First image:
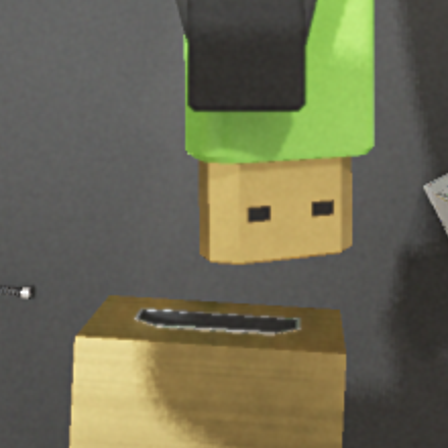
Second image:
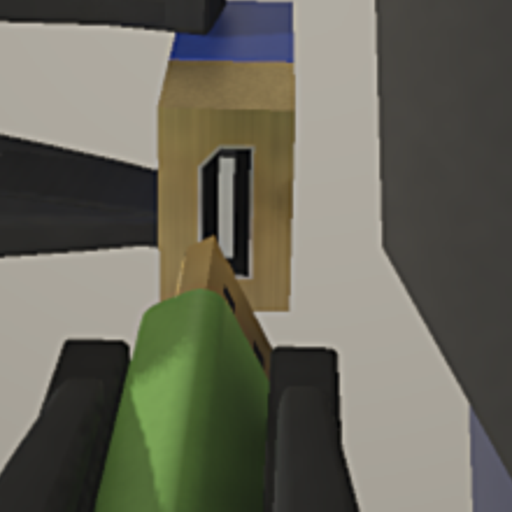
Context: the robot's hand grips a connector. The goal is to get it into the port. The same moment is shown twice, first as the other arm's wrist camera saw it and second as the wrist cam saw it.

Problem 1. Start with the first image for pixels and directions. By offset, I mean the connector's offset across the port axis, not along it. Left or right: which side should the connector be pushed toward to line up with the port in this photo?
left

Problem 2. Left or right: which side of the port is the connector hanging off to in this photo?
right

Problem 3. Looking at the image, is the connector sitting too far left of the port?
No

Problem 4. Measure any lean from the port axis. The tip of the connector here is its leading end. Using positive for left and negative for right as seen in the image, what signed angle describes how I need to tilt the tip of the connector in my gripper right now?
3°

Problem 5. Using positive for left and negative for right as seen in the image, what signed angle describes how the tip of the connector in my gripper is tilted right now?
-3°

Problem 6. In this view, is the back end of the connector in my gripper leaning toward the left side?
Yes
